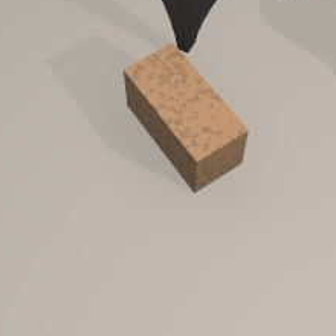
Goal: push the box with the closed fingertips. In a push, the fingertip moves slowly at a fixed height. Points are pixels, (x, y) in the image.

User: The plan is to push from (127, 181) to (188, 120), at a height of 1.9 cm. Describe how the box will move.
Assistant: It slides, and turns counterclockwise by about 25° (seen from above).
